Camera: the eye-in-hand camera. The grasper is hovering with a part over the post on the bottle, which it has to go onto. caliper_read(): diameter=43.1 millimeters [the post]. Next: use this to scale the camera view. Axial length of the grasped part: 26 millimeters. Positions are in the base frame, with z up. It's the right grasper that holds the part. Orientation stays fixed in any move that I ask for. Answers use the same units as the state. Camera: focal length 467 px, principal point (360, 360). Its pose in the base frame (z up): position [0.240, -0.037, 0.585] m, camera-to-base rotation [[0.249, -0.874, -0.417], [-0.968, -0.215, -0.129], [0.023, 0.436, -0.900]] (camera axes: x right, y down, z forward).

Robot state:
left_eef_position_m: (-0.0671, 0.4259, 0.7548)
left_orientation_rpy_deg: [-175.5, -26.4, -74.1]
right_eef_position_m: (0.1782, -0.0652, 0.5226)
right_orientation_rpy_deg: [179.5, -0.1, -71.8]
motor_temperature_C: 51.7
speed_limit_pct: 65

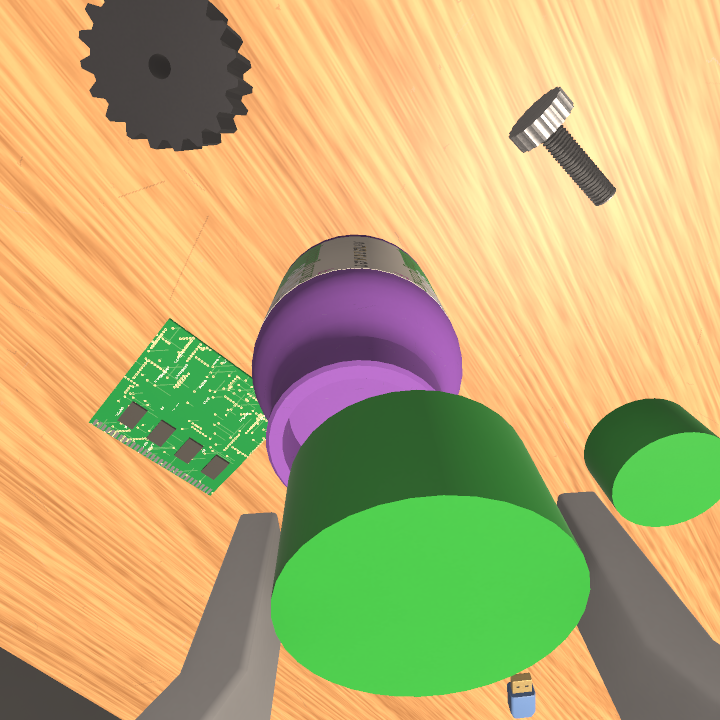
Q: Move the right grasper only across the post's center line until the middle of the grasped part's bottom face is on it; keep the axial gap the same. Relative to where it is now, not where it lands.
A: (-0.0007, 0.0099, 0.0000)
